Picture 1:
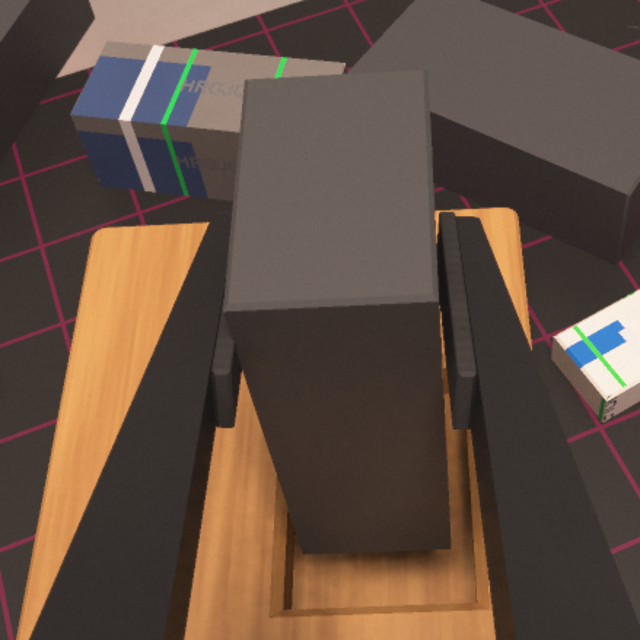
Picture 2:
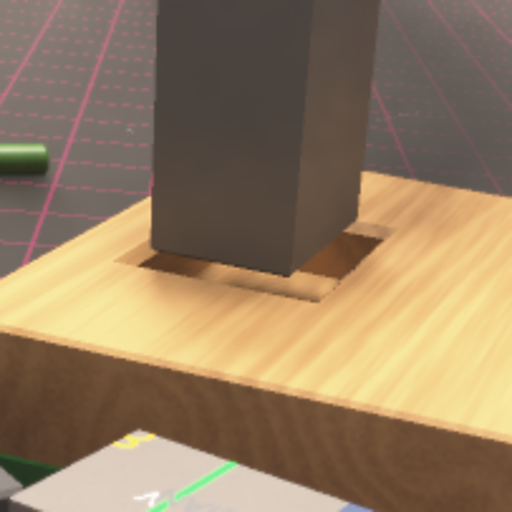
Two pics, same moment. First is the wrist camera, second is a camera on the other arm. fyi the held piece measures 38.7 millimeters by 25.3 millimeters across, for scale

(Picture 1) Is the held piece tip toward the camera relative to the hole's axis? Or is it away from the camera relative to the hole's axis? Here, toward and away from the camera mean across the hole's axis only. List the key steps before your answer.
Picture 1: tip at (376, 451), hole at (378, 476)
Picture 2: tip at (259, 236), hole at (265, 243)
Let g be the gap along the axis, d the offset away from picture 1's camera, and s the offset to the right in picture 1
s ≈ 0.5 mm
In picture 1 it looks 4.3 mm out along the axis: 0.44 g + 0.9 d = 4.3
In picture 2 it looks 1.2 mm out along the axis: 0.96 g - 0.29 d + 0.05 s = 1.2
Solving: g = 2.3 mm, d = 3.6 mm
=> Away
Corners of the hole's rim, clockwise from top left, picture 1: (292, 370), (462, 362), (477, 598), (281, 605)
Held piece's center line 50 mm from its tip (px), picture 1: (351, 291)
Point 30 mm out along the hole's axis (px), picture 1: (364, 392)
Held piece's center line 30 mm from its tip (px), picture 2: (271, 61)
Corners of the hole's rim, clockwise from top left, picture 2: (127, 260), (226, 198), (385, 229), (310, 298)
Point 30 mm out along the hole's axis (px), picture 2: (277, 72)
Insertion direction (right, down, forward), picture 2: [-0.11, 0.85, 0.51]
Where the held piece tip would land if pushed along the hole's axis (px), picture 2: (258, 249)
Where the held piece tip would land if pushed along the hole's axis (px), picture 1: (377, 457)
